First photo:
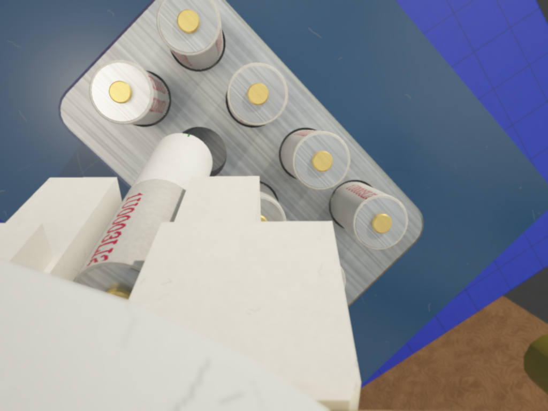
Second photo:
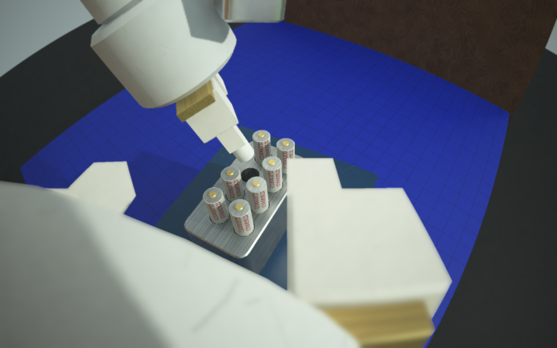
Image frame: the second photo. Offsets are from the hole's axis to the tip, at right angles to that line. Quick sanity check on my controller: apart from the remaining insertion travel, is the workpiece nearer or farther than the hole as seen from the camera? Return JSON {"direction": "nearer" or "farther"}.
{"direction": "farther"}
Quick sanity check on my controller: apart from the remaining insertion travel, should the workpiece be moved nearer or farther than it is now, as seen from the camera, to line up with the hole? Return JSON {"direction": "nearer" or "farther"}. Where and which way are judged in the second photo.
{"direction": "nearer"}
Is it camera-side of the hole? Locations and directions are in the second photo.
No.
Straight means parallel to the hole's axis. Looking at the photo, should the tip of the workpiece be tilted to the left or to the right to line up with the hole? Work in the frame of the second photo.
To the left.
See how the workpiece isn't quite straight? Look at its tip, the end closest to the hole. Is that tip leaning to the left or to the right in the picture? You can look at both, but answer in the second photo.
Right
